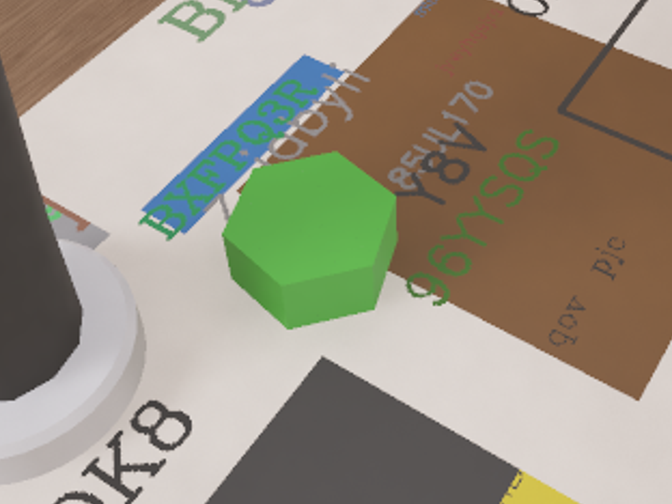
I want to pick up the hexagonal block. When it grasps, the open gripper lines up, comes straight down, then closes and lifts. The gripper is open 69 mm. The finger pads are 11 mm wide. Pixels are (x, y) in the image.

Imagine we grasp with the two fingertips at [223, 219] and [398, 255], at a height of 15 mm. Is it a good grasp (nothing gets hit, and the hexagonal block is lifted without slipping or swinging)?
Yes.
